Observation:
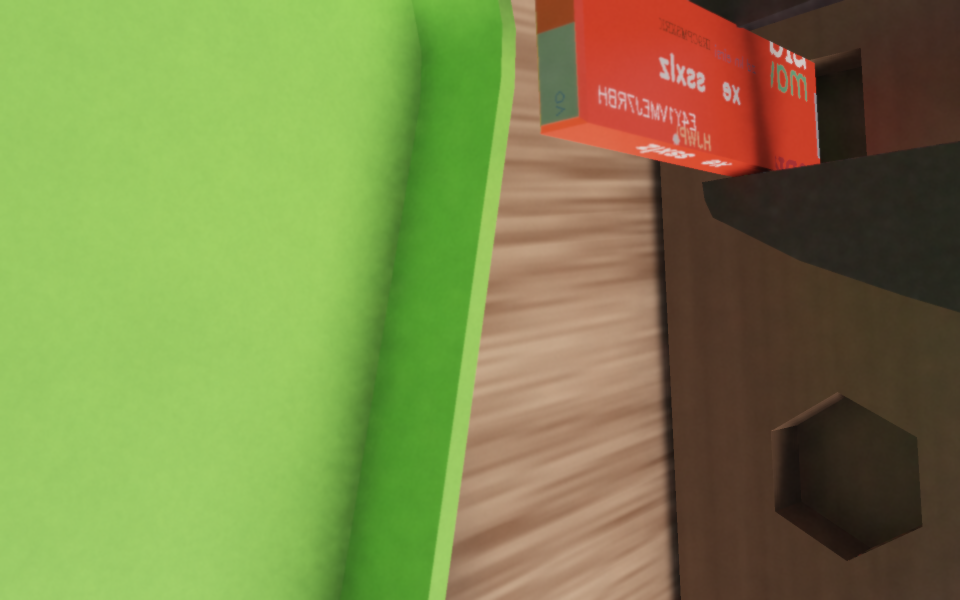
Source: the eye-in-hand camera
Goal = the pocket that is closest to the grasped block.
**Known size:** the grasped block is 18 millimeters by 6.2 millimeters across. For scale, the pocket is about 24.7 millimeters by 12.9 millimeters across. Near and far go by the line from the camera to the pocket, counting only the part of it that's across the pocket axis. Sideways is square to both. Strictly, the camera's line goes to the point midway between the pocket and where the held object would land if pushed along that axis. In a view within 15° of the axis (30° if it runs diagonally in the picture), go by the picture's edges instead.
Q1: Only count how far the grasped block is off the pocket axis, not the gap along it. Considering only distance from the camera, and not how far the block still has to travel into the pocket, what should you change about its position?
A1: Move it closer to the camera

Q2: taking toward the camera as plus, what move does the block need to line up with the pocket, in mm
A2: +1.1 mm

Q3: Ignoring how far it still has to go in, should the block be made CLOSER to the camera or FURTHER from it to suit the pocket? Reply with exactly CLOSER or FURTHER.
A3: CLOSER
